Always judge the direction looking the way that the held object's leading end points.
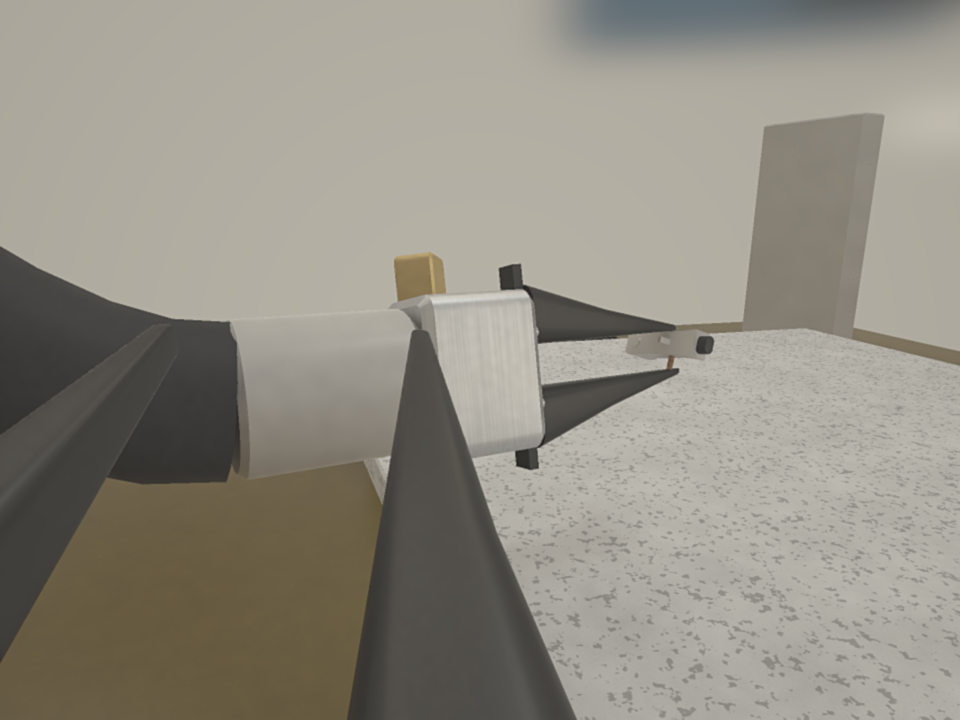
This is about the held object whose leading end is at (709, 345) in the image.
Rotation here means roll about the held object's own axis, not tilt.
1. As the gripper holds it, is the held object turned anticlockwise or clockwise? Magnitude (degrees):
Anticlockwise, 19.3°

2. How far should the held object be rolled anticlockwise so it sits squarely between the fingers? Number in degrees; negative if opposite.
-19.3
